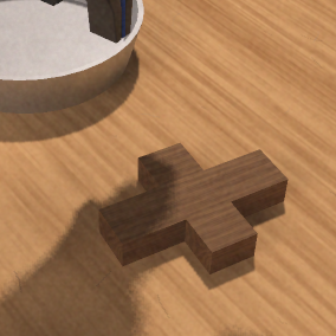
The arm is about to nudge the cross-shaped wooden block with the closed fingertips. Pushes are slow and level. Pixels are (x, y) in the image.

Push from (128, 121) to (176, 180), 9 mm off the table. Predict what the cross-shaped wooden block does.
It slides along with almost no turn.
